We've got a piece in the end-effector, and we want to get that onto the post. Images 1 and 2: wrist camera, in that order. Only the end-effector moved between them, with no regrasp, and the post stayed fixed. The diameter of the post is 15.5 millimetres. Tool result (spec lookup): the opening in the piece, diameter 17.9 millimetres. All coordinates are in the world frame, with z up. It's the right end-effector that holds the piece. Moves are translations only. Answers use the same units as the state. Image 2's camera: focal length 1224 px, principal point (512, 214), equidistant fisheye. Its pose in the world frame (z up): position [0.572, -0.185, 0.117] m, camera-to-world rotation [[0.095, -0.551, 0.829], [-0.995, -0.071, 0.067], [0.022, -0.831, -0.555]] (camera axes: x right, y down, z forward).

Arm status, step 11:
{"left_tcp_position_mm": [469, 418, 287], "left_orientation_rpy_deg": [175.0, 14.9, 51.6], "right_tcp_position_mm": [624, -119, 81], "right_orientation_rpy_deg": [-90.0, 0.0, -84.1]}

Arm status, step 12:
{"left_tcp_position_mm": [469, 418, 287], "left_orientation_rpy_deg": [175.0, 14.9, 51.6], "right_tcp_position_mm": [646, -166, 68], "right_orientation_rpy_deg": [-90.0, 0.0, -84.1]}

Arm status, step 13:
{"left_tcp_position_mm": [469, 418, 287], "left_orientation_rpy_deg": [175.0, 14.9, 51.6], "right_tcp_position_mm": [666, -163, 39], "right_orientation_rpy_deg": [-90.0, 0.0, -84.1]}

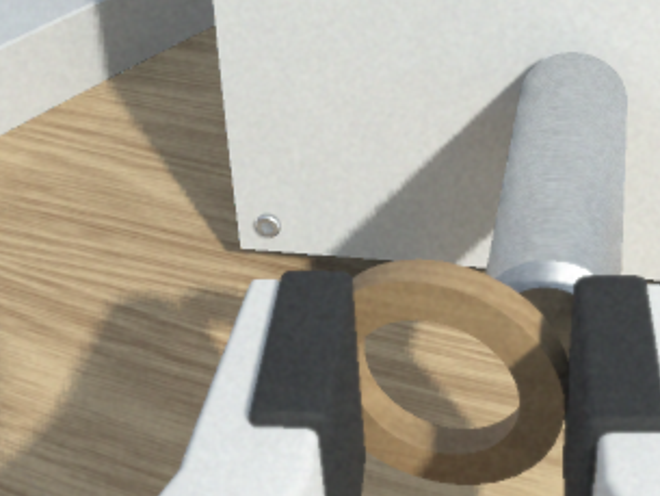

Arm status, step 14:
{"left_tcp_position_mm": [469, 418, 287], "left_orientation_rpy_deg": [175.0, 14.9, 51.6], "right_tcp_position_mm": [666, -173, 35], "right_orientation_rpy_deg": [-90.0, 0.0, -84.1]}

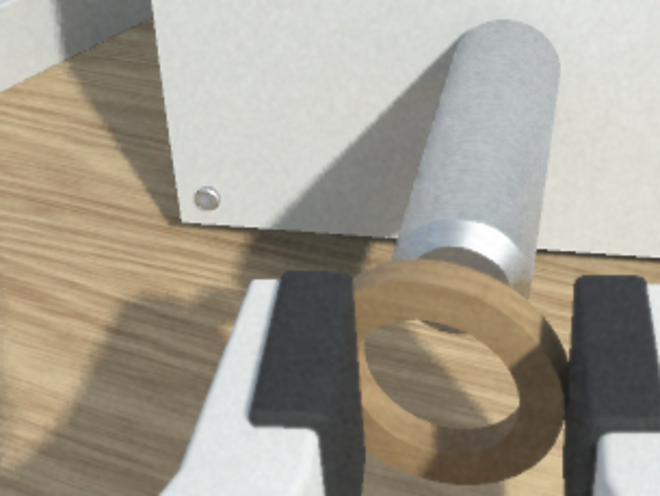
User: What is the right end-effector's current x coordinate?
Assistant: 666 mm
